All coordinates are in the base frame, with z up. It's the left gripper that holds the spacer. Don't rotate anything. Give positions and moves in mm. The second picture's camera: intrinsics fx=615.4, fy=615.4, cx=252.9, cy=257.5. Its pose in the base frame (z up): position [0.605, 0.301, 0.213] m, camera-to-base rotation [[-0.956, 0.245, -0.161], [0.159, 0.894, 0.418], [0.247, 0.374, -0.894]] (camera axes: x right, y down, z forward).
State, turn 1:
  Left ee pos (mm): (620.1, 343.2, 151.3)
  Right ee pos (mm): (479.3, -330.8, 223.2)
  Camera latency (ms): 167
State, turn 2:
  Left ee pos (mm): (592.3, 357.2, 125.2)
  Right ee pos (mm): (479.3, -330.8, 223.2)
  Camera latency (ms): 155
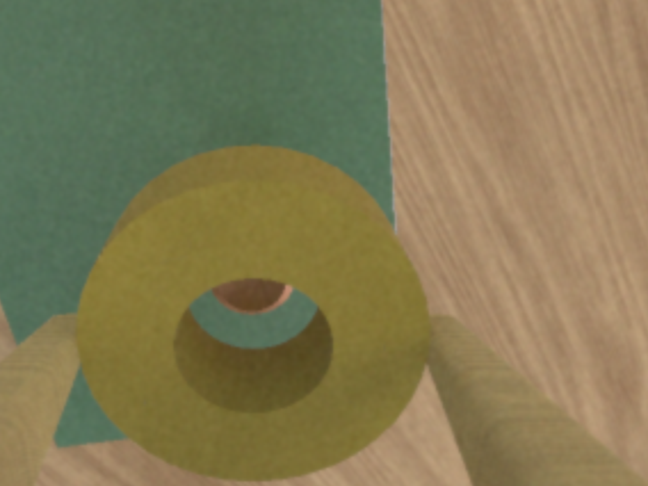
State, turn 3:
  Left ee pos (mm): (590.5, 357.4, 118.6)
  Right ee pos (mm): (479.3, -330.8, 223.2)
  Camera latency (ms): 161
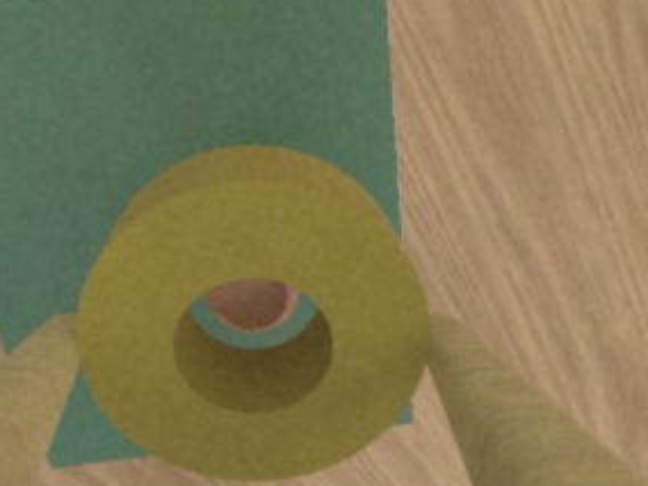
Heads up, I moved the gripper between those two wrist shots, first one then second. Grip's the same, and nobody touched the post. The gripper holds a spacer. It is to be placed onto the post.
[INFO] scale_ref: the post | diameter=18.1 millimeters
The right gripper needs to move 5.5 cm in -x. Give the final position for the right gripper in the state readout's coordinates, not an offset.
(424.3, -330.8, 223.2)
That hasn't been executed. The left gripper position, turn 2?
(592.3, 357.2, 125.2)
